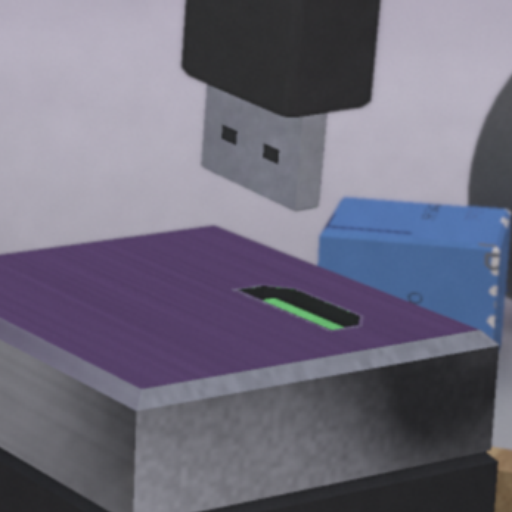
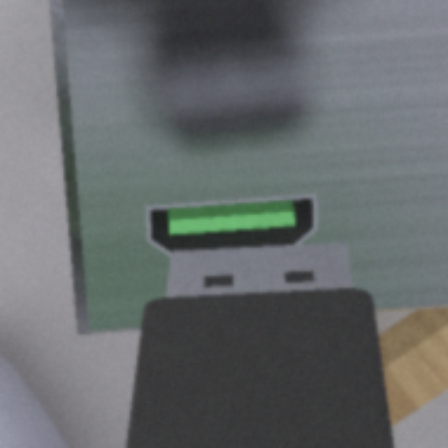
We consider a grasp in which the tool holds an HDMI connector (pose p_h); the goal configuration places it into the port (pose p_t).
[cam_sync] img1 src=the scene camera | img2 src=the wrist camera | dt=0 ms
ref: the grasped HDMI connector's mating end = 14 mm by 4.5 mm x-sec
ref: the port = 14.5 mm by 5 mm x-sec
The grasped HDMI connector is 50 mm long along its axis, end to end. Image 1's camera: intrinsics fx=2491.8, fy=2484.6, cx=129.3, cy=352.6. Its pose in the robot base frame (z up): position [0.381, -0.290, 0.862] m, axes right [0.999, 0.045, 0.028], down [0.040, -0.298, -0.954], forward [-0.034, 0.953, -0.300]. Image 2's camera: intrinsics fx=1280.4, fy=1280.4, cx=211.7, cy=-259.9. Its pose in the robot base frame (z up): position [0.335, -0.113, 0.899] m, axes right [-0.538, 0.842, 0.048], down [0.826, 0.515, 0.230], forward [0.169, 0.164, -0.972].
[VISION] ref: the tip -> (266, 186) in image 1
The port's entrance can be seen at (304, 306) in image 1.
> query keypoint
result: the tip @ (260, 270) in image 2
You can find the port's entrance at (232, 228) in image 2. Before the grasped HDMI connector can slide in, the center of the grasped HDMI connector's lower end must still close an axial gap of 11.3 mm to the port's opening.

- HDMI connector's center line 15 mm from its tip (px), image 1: (279, 24)
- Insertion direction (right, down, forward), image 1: [-0.03, 0.95, 0.30]
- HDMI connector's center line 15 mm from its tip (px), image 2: (262, 406)
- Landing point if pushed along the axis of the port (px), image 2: (249, 189)
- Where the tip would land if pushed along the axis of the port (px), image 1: (261, 306)
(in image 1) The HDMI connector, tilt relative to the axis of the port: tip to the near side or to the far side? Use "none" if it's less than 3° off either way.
Far side
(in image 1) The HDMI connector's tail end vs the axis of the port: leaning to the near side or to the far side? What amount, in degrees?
Near side, 4°
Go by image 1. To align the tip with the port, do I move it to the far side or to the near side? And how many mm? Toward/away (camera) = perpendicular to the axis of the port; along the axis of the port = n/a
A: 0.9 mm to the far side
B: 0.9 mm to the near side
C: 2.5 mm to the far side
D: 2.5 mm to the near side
A
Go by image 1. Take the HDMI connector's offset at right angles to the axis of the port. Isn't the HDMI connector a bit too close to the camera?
Yes
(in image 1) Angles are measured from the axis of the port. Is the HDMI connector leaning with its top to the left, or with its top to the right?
Top to the right
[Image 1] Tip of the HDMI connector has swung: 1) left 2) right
1
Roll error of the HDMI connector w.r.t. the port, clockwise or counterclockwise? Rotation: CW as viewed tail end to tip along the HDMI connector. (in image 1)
Counterclockwise
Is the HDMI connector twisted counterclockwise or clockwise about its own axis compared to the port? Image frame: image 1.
Counterclockwise
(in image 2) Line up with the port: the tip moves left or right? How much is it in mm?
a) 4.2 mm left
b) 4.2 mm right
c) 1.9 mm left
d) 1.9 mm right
c
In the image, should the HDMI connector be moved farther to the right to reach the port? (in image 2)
No
